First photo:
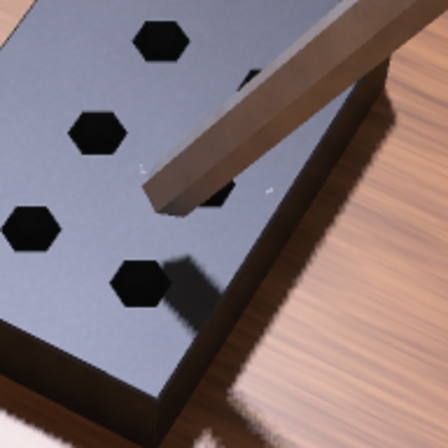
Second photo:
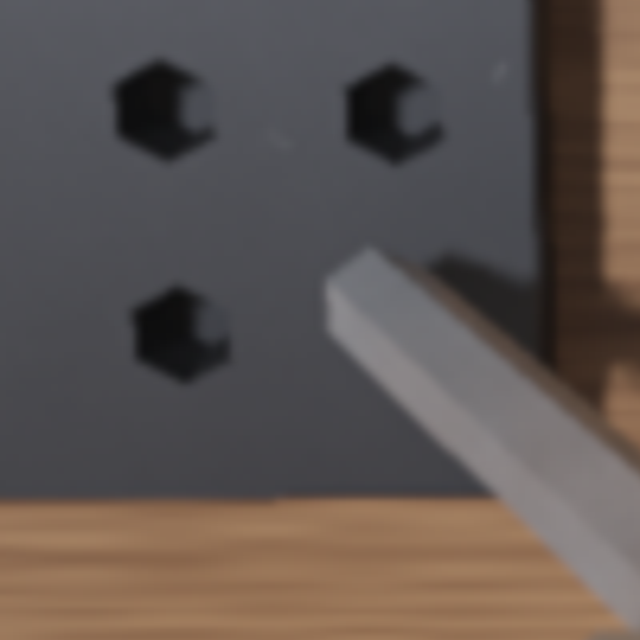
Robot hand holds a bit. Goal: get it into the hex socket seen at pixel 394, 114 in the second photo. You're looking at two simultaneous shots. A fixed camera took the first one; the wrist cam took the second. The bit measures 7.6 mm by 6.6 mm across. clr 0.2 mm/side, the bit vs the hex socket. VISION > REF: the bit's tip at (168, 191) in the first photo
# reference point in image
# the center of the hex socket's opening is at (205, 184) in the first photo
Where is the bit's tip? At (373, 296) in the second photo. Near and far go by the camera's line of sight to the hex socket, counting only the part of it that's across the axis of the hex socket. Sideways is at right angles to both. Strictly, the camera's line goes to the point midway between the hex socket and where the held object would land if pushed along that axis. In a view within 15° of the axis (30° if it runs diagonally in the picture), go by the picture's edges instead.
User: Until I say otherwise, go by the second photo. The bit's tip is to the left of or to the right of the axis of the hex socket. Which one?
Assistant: Right

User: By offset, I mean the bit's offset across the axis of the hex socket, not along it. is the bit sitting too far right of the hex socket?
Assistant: yes

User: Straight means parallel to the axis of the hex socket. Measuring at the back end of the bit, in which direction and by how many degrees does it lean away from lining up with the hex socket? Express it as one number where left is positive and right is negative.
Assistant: -22°

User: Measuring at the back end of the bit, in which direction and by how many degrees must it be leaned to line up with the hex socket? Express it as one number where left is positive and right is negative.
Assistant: +22°

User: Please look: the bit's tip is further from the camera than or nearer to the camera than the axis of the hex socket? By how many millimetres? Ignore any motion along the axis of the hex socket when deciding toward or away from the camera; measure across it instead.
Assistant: Further, 9 mm
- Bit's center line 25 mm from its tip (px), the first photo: (259, 116)
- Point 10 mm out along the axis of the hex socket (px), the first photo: (209, 139)
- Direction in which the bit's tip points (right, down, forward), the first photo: [-0.37, 0.24, 0.90]
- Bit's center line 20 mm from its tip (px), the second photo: (469, 383)
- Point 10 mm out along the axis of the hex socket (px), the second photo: (373, 150)
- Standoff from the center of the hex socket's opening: 12 mm
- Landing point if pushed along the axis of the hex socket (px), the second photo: (396, 247)
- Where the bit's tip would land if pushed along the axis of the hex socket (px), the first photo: (165, 241)

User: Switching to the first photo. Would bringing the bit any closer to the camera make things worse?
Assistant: Yes

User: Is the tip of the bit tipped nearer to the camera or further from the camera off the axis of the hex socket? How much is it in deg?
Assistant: Further, 10 degrees
